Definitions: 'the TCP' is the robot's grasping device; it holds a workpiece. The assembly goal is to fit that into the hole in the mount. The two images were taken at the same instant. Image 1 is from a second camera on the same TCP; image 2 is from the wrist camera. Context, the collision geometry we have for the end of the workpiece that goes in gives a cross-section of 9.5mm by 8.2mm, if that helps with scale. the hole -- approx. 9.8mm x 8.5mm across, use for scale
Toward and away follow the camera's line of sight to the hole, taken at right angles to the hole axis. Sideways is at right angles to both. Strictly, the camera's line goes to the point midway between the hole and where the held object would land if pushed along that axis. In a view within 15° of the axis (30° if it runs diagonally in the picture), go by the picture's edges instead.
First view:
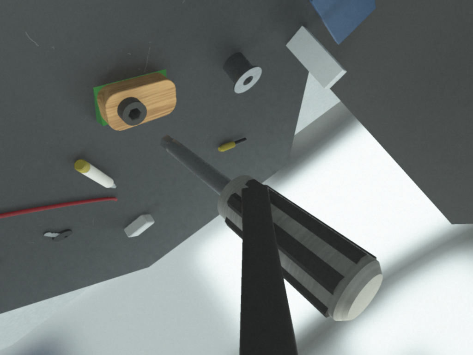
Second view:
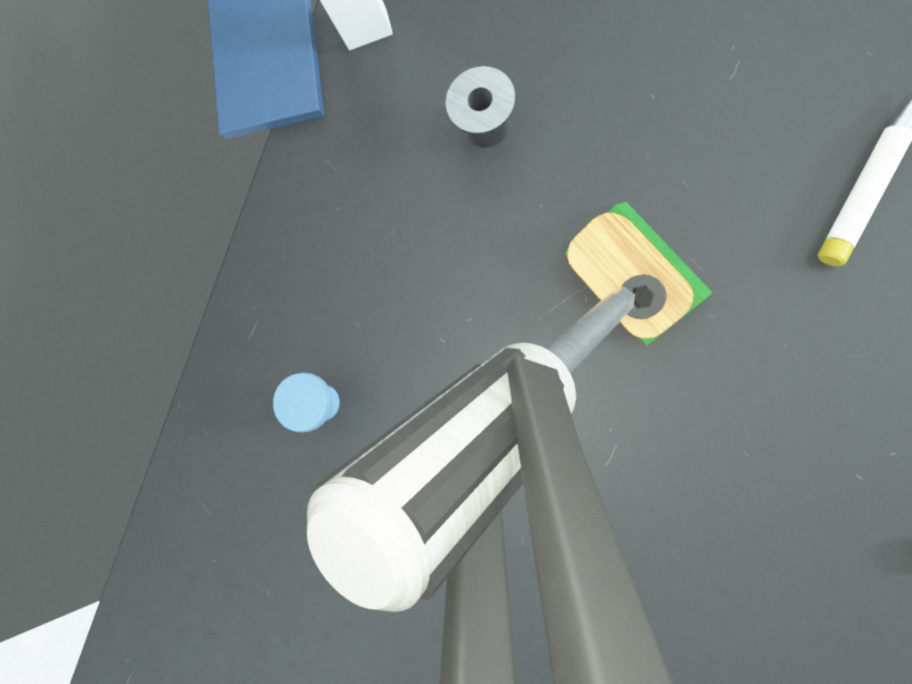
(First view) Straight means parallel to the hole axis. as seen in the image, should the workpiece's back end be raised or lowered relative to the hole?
it should be lowered.
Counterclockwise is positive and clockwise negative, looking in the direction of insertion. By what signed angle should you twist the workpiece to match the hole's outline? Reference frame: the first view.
-10°
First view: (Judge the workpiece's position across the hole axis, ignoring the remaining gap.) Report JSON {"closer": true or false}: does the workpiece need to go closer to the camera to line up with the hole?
{"closer": true}
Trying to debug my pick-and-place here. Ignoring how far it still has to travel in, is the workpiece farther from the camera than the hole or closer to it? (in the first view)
Farther
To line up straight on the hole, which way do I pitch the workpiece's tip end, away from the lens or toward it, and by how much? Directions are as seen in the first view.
Toward the lens, 15°
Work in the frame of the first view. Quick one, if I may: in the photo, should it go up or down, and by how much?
Down, 1 mm
